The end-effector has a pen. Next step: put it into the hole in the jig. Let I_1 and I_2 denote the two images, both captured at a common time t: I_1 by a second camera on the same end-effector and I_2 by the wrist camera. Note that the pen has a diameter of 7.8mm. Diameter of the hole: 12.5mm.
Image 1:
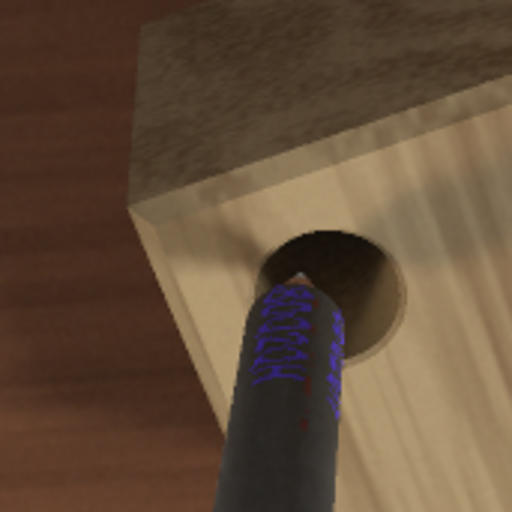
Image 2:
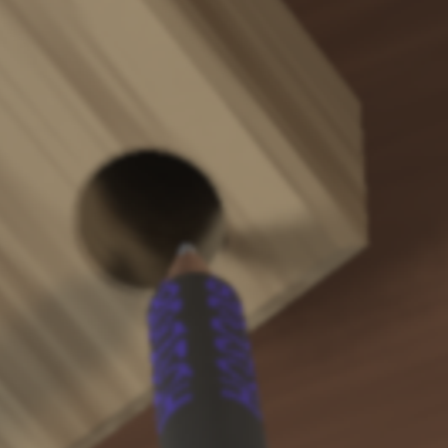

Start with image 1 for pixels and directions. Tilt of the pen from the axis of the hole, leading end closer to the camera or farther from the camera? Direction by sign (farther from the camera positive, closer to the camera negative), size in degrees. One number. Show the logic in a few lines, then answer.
If it were straight, the pen would be seen about 26° from end-on
It's seen about 19° from end-on
Its tail end leans 26 - 19 = 7° closer to the camera, so its leading end points farther from the camera
So: +7

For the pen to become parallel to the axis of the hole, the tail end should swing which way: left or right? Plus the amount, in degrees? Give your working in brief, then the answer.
Leading end at [300, 277]
30 mm back along its center line: [285, 410]
If it were straight, that would be at [315, 456]
The difference has a component of 25.2 px left
At about 13.84 px/mm, that's 25.2 / 13.84 = 1.8 mm
Its tail end leans asin(1.8 / 30) = 3° that way, so its leading end points right
So: 3° right

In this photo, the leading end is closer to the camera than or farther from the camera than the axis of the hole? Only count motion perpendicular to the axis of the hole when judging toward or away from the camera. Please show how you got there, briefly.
Image 1: leading end at [300, 277], hole at [327, 299]
Image 2: leading end at [186, 248], hole at [151, 223]
Let g be the gap along the axis, d the offset away from image 1's camera, and s the offset to the right in image 1
s ≈ -2.1 mm
In image 1 it looks -2.1 mm out along the axis: 0.44 g + 0.9 d + 0.01 s = -2.1
In image 2 it looks 1.4 mm out along the axis: 0.32 g - 0.76 d + 0.56 s = 1.4
Solving: g = 1.2 mm, d = -2.9 mm
So: closer

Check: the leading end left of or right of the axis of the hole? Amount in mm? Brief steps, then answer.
Leading end at [300, 277], hole at [327, 299]
Gap along the axis ≈ 1.1 mm
Pushed straight in, it lands at [300, 271]
Its miss has a component of 24.6 px left
Scale that way ≈ 11.82 px/mm
Offset = 24.6 / 11.82 = 2.1 mm
So: 2.1 mm left
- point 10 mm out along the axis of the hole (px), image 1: [332, 354]
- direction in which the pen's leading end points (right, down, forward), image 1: [0.07, -0.33, 0.94]
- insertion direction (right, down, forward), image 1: [0.00, -0.44, 0.90]
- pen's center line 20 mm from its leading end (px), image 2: [200, 356]
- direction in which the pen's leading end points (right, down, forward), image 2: [-0.11, -0.52, 0.85]
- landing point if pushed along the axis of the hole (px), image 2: [187, 243]

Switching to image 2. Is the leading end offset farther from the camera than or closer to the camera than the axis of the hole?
farther

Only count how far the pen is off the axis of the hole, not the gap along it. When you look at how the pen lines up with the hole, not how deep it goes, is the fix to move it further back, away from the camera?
No
